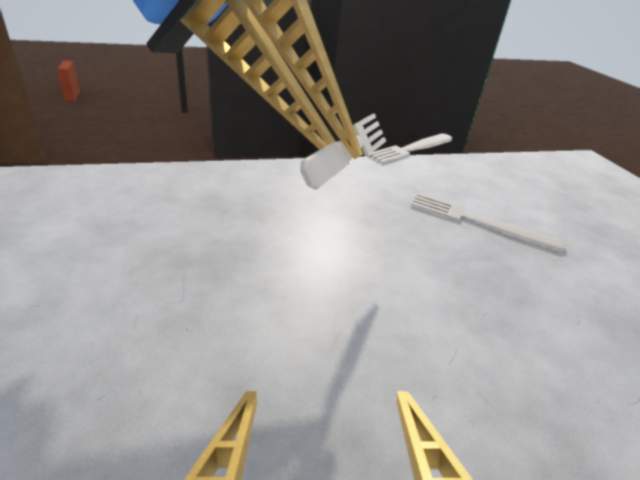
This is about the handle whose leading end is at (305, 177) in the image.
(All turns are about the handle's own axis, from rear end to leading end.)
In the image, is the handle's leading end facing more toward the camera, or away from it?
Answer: toward
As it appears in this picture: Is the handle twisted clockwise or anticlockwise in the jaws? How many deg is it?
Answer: clockwise, 11 degrees
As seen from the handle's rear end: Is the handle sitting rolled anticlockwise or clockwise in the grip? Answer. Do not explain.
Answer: anticlockwise
